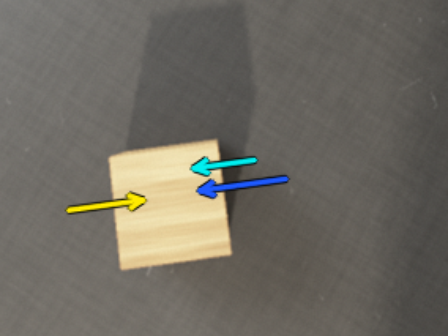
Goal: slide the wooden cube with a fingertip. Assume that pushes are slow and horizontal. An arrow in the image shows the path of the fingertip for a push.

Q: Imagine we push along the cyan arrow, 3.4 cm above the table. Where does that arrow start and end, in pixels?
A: From (254, 160) to (194, 168)

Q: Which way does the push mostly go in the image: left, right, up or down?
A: left

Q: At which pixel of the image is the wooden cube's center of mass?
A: (173, 198)

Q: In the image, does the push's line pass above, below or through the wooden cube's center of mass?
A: Above it

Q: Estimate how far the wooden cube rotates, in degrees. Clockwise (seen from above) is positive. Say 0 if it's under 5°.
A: -15
